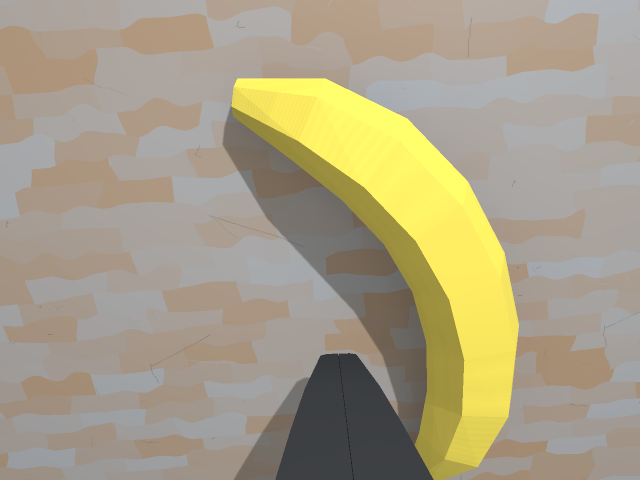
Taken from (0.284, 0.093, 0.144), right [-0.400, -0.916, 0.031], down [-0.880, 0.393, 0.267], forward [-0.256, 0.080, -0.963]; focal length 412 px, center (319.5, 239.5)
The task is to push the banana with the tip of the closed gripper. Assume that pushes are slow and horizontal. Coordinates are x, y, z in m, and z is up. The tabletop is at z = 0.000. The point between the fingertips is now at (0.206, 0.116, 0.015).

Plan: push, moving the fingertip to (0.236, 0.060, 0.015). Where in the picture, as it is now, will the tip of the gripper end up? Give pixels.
(459, 222)

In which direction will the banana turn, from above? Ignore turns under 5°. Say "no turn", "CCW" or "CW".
CW
